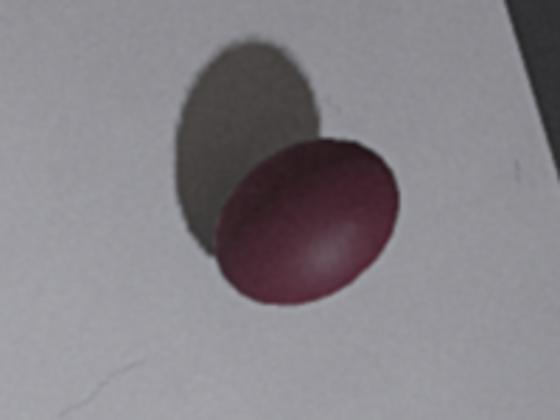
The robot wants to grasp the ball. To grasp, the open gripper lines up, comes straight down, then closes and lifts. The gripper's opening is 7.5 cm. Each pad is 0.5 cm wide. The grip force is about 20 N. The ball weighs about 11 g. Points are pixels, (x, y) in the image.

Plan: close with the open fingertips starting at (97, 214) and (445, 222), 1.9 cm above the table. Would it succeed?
Yes.
